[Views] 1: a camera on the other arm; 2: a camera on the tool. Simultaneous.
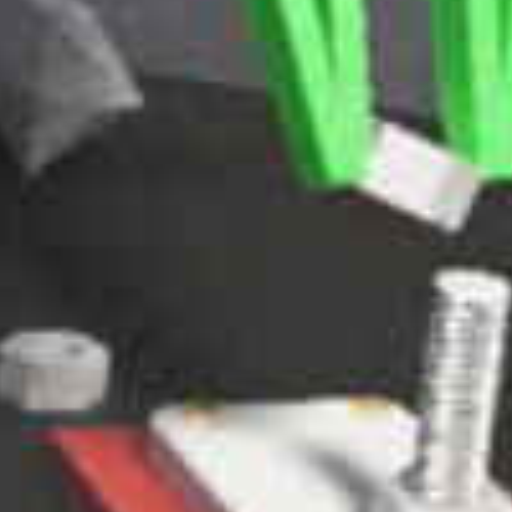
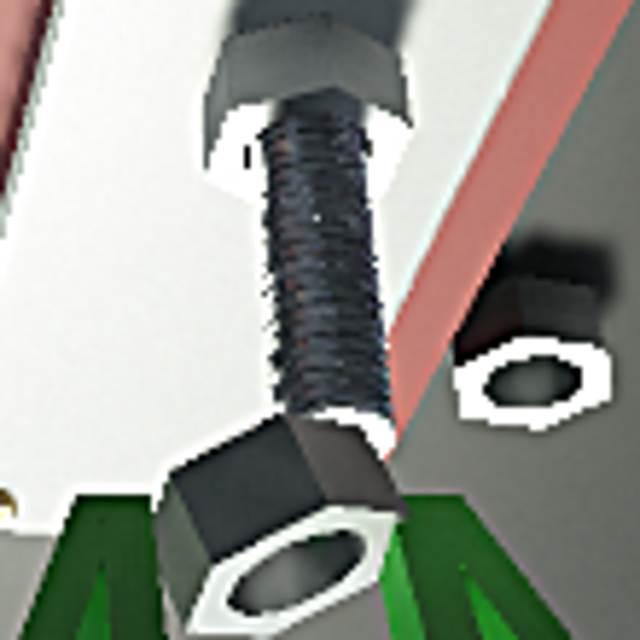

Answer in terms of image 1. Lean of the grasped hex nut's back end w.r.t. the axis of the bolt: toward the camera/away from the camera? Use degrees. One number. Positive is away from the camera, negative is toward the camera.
11
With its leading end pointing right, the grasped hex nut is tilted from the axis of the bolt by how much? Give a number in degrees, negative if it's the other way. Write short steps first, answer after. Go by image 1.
Leading end at (393, 200)
10 mm back along its center line: (433, 114)
If it were straight, that would be at (405, 108)
The difference has a component of 28.3 px right
At about 9.6 px/mm, that's 28.3 / 9.6 = 2.9 mm
Its back end leans asin(2.9 / 10) = 17° that way, so its leading end points left
So: -17
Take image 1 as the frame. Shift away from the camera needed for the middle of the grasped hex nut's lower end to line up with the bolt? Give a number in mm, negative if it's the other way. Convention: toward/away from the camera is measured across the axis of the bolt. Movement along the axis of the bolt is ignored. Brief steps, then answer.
Image 1: leading end at (393, 200), bolt at (472, 282)
Image 2: leading end at (251, 478), bolt at (336, 441)
Let g be the gap along the axis, d the offset away from image 1's camera, and s the offset to the right in image 1
s ≈ -9.5 mm
In image 1 it looks 7.3 mm out along the axis: 0.96 g + 0.27 d + 0.01 s = 7.3
In image 2 it looks -5.2 mm across the axis (right is positive): 0.71 d + 0.71 s = -5.2
Solving: g = 7.1 mm, d = 2.2 mm
So: -2.2
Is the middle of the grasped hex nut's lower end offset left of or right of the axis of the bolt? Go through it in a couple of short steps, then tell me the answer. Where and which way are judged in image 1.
Leading end at (393, 200), bolt at (472, 282)
Gap along the axis ≈ 7.1 mm
Pushed straight on, it lands at (384, 265)
Its miss has a component of 89.9 px left
Scale that way ≈ 9.49 px/mm
Offset = 89.9 / 9.49 = 9.5 mm
So: left
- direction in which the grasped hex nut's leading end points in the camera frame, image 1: [-0.43, 0.90, 0.04]
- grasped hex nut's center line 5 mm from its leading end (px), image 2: (285, 548)
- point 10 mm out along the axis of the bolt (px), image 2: (350, 580)
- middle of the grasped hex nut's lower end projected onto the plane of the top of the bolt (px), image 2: (243, 379)
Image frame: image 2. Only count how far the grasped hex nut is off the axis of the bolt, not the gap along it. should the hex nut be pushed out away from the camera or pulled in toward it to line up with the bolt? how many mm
pushed out away from the camera, 8.1 mm
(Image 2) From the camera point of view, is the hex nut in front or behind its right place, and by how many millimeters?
In front, 8.1 mm
